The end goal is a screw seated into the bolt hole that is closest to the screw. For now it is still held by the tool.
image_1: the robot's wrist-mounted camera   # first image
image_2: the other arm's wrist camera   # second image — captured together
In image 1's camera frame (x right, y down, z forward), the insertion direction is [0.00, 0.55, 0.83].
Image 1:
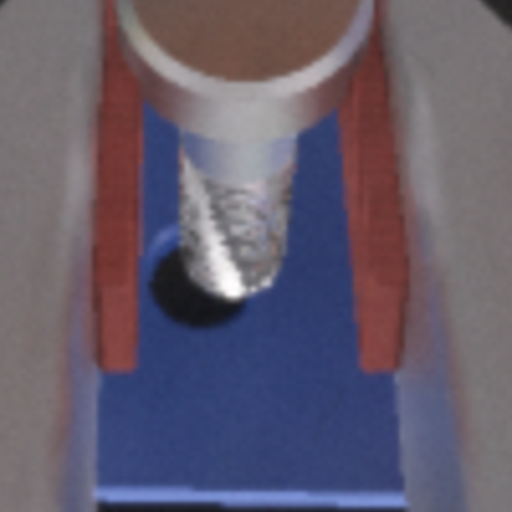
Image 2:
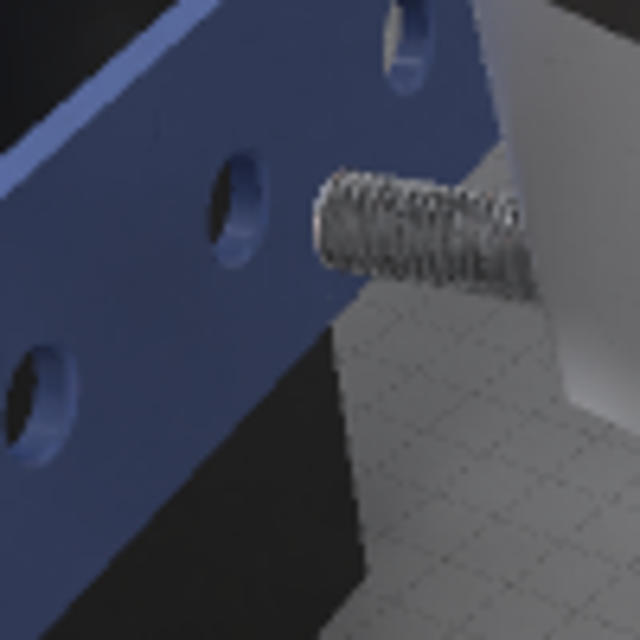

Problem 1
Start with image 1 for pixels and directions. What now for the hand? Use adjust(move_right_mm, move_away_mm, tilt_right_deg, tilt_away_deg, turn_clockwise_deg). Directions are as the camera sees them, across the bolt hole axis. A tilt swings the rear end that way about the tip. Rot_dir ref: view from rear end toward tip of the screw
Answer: adjust(-2.5, 2.1, 0, 0, 0)
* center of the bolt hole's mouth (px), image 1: (200,274)
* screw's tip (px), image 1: (232,249)
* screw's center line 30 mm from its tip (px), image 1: (241,61)
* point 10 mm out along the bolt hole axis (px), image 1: (200,224)
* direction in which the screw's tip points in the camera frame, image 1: [0.00, 0.55, 0.83]
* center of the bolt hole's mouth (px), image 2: (240,207)
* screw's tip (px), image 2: (336,219)
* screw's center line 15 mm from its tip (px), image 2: (511,248)
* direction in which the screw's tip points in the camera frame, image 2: [-0.88, -0.15, 0.44]
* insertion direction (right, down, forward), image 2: [-0.88, -0.15, 0.44]
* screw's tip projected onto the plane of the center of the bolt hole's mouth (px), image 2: (221,199)
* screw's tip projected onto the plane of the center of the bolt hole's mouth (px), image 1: (230,300)
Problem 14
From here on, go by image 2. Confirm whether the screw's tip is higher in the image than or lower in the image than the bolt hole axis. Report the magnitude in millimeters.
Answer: 0 mm
